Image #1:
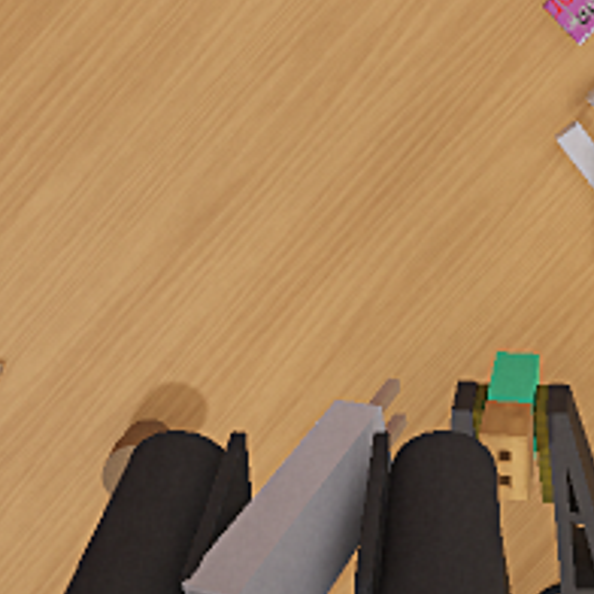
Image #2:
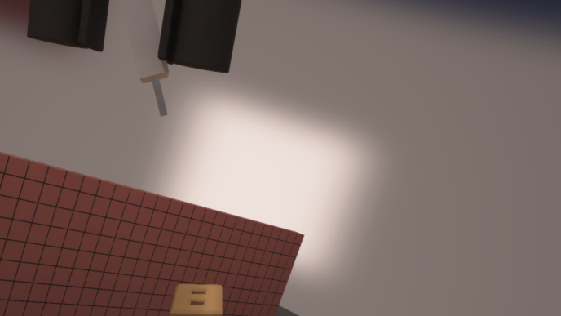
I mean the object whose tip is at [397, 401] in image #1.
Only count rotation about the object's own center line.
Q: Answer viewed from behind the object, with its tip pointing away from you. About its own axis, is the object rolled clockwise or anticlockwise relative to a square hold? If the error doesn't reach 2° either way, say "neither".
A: Anticlockwise
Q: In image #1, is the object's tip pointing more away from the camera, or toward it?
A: Away
